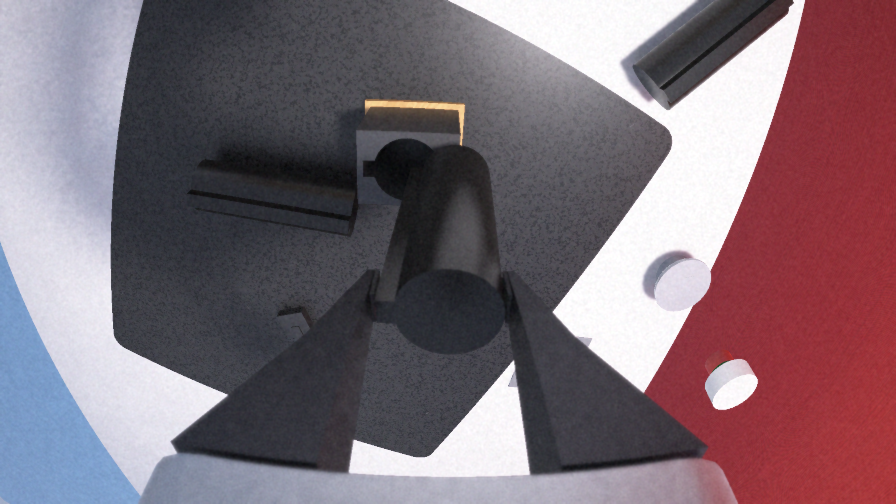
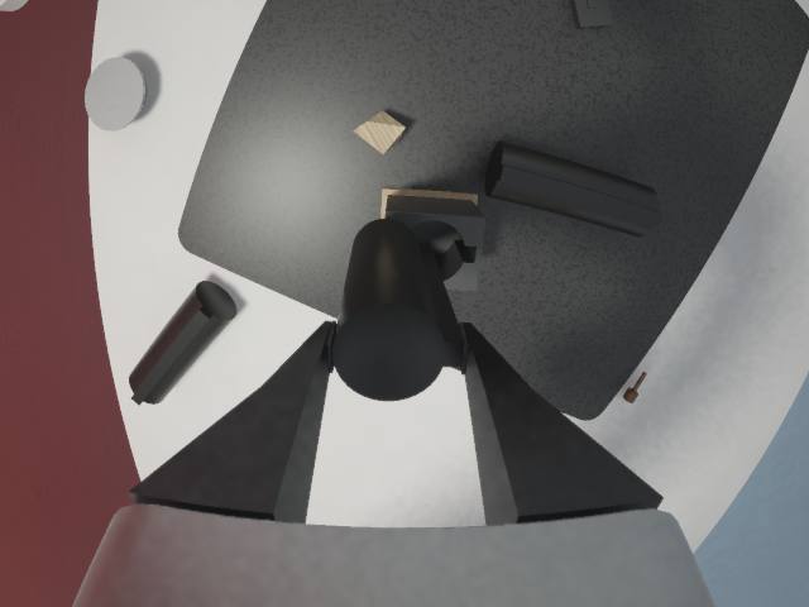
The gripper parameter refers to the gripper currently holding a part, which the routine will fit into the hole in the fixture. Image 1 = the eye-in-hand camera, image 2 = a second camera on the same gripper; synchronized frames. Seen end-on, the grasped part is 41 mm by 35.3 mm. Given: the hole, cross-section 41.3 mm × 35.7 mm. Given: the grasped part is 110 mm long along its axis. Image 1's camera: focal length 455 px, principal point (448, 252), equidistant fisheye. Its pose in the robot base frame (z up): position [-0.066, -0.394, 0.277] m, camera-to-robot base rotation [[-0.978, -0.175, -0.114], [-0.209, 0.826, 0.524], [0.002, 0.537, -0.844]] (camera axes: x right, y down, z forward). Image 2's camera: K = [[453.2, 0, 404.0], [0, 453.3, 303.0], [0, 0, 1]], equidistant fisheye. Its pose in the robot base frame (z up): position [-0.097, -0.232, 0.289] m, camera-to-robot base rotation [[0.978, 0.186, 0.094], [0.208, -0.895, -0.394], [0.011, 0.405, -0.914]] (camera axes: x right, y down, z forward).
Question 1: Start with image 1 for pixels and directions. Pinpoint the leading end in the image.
(455, 176)
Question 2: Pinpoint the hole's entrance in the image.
(406, 170)
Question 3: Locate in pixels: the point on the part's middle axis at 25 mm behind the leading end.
(454, 197)
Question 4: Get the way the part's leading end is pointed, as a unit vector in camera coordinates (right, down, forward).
[0.04, -0.54, 0.84]
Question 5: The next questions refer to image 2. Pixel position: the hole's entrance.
(433, 252)
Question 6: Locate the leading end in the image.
(385, 250)
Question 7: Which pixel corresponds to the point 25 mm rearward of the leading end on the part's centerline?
(385, 265)
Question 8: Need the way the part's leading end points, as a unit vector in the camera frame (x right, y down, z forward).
[-0.05, -0.40, 0.91]
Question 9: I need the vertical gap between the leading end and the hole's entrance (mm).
3.7 mm
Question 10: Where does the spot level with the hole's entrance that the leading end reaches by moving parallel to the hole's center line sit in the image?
(385, 248)
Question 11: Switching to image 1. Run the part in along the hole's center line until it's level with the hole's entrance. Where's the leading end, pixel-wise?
(455, 174)
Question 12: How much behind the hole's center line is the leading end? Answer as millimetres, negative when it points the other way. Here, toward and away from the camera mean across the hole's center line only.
0.0
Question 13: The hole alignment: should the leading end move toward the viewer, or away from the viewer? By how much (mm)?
0.0 mm
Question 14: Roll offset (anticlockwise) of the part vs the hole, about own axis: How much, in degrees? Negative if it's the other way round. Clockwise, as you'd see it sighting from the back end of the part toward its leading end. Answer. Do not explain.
2
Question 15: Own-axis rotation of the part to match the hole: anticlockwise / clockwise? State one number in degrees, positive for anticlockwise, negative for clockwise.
-2
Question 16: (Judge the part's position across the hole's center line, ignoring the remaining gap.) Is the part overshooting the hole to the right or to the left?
right
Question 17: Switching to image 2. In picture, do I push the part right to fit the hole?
Yes
